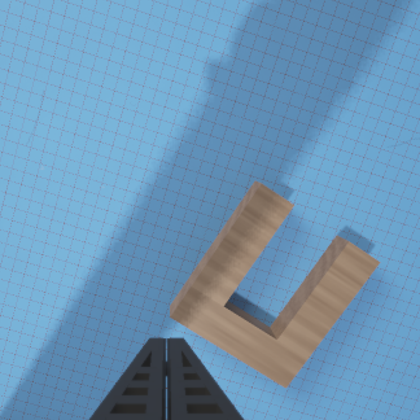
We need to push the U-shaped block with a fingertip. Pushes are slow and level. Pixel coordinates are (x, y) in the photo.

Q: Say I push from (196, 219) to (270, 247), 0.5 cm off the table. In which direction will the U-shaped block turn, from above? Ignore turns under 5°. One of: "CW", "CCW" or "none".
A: CW
